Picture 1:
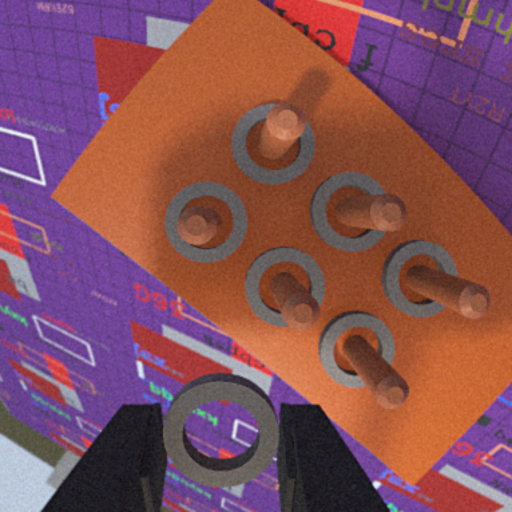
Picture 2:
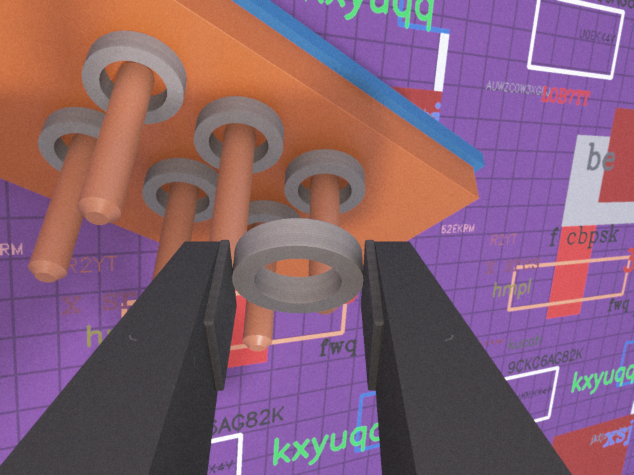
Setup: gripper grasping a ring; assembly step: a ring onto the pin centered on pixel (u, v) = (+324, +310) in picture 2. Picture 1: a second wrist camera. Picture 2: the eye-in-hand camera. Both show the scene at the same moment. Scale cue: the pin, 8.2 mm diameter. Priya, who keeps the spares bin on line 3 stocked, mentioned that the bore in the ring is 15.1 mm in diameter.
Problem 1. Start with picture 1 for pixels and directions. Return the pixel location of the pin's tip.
(196, 225)
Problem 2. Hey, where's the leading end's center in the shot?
(221, 425)
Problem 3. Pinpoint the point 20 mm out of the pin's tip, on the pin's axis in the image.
(187, 228)
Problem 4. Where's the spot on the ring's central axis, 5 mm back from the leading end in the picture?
(221, 435)
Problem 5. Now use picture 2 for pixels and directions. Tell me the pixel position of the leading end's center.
(298, 255)
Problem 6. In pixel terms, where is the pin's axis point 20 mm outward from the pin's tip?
(324, 389)
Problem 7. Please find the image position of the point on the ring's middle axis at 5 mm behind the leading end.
(298, 279)
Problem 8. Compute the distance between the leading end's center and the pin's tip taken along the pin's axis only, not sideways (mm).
10.0
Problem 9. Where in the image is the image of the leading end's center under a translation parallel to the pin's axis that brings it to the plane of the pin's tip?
(299, 210)
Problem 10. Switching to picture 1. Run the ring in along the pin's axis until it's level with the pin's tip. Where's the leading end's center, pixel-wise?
(222, 407)
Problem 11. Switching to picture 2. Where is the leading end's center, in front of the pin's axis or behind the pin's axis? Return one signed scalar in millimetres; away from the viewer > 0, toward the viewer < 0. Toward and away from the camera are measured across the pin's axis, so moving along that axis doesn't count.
-39.5
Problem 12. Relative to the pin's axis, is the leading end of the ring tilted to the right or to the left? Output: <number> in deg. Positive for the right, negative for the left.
-0.3
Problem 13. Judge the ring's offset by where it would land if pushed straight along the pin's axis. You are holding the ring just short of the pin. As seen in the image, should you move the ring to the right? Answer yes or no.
Yes
